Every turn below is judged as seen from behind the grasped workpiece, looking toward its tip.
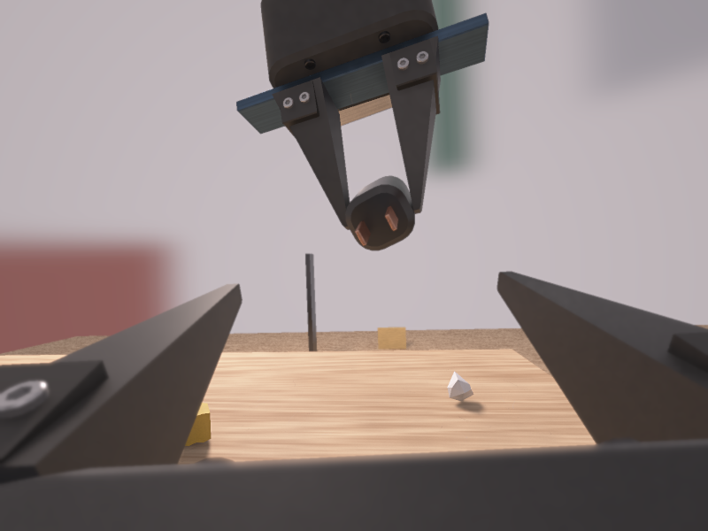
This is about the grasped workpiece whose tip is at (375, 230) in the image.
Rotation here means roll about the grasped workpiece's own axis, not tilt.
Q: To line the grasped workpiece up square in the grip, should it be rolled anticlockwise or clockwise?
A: Anticlockwise
